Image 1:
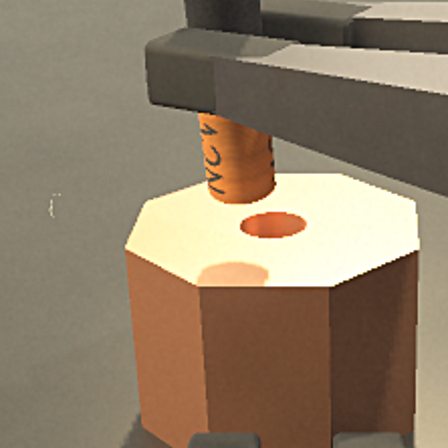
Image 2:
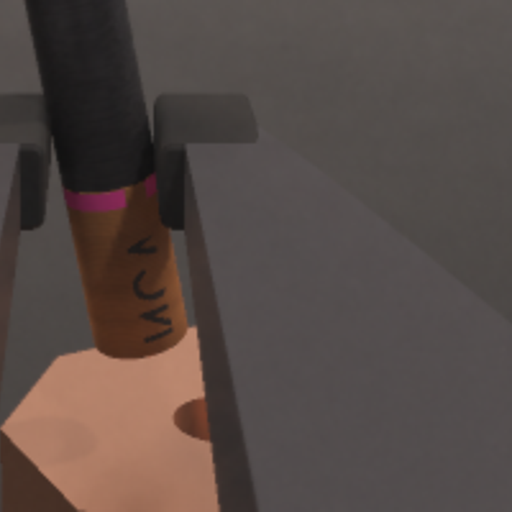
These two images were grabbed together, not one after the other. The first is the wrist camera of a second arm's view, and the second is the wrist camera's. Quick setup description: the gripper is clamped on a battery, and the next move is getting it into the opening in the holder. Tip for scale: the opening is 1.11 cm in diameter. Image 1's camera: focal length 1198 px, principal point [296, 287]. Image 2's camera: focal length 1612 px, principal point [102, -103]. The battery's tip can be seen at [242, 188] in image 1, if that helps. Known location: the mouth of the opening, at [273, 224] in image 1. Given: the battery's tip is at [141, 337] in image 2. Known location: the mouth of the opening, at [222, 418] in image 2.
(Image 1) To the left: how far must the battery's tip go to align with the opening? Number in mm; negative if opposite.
-4.7
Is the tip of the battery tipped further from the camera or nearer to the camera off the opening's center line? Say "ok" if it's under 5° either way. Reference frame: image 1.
further
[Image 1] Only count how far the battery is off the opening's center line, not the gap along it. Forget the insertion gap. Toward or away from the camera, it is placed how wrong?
Too much toward the camera
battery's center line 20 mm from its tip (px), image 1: [229, 71]
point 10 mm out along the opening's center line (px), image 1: [271, 167]
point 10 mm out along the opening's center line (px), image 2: [223, 333]
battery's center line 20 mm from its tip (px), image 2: [108, 169]
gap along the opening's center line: 9.7 mm
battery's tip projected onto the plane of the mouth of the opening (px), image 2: [141, 420]
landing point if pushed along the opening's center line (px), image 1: [245, 245]
